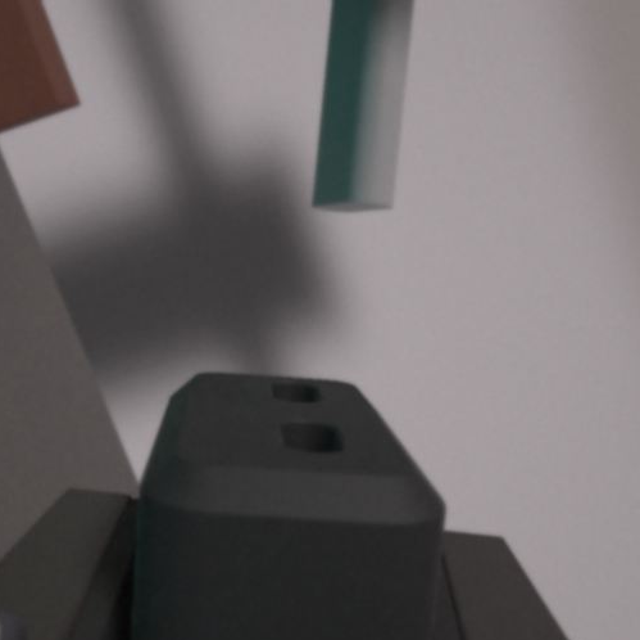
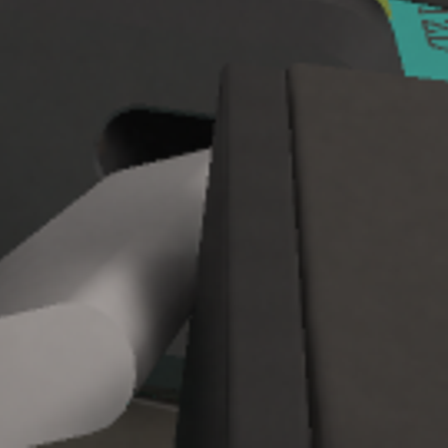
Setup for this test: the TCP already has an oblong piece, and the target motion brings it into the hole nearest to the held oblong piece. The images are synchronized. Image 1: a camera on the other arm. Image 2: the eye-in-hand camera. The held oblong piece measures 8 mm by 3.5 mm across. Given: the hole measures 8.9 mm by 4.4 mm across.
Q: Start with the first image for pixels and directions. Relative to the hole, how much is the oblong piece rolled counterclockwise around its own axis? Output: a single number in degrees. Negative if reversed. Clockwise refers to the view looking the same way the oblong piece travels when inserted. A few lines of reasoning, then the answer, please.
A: Across its tip, its midline runs from (329, 204) to (371, 210)
Matched to the hole, that would run from (326, 205) to (375, 210)
So it's rolled about 22° counterclockwise
Final answer: +22
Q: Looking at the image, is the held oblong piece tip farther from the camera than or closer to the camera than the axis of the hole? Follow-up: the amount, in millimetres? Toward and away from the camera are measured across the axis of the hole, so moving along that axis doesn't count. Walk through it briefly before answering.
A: Tip at (350, 207), hole at (310, 434)
Gap along the axis ≈ 17.0 mm
Pushed straight in, it lands at (330, 439)
Its miss has a component of 2.6 px closer to the camera
Scale that way ≈ 3.52 px/mm
Offset = 2.6 / 3.52 = 0.7 mm
Final answer: 0.7 mm closer
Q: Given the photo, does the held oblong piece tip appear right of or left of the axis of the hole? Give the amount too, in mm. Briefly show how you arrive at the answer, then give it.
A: Tip at (350, 207), hole at (310, 434)
Gap along the axis ≈ 17.0 mm
Pushed straight in, it lands at (330, 439)
Its miss has a component of 19.8 px right
Scale that way ≈ 13.44 px/mm
Offset = 19.8 / 13.44 = 1.5 mm
Final answer: 1.5 mm right
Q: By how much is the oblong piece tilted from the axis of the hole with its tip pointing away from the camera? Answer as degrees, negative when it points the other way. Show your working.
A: If it were straight, the oblong piece would be seen about 91° from end-on
It's seen about 96° from end-on
Its rear end leans 96 - 91 = 5° farther from the camera, so its tip points closer to the camera
Final answer: -5
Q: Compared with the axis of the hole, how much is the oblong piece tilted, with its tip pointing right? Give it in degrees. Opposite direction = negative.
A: -1
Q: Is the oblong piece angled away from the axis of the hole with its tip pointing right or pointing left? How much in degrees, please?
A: 1 degree left
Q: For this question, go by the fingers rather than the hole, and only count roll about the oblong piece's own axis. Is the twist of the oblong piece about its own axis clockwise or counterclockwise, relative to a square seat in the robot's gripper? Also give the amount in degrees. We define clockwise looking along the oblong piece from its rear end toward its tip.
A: 21 degrees counterclockwise
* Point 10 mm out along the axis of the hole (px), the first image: (321, 302)
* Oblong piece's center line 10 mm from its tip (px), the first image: (365, 65)
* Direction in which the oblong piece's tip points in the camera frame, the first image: [-0.09, 0.99, 0.06]
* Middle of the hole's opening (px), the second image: (182, 159)
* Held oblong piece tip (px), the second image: (179, 199)
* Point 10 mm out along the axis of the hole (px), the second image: (167, 197)
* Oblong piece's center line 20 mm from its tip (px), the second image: (90, 290)
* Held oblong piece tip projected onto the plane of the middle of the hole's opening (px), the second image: (202, 135)
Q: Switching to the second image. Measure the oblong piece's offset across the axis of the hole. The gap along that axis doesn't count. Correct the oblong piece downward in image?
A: Yes
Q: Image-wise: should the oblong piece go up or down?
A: Down
